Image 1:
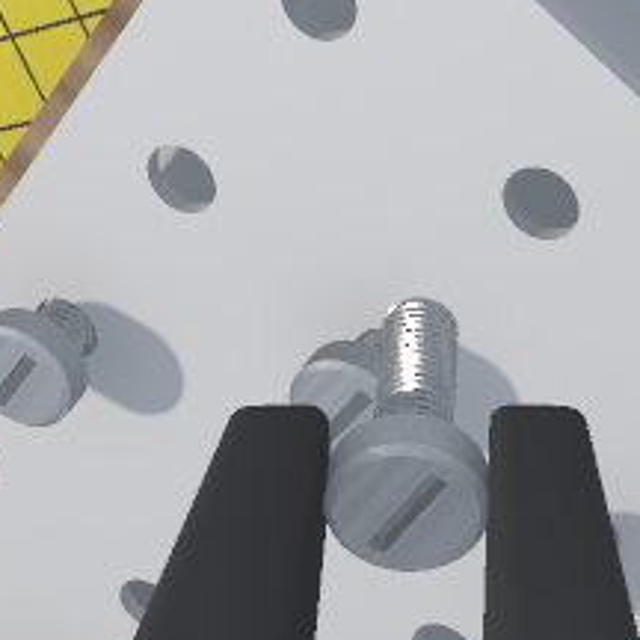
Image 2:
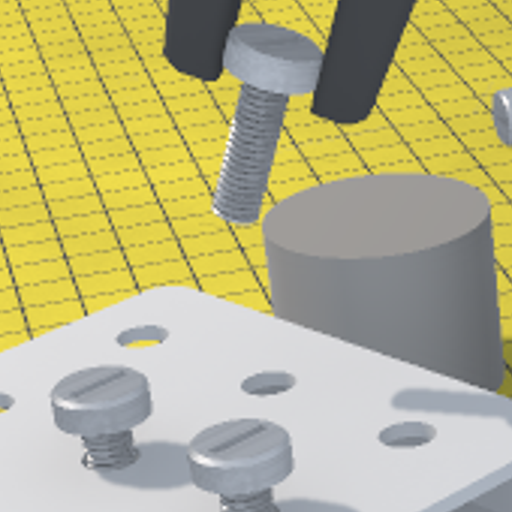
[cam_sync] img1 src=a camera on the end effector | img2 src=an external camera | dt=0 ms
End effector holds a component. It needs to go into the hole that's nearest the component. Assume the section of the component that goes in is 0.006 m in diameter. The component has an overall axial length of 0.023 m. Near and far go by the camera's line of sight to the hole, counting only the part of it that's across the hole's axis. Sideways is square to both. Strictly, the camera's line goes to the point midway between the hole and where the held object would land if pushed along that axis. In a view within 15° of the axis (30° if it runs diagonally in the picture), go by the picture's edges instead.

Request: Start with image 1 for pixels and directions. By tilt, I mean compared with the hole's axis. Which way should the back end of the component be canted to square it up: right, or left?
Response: It should be canted left.
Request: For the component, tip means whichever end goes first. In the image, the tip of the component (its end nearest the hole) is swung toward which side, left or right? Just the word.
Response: left
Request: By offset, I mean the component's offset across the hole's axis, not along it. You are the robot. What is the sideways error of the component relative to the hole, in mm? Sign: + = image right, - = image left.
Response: -1.8 mm
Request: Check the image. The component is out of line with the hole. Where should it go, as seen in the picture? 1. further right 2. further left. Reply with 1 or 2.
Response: 1
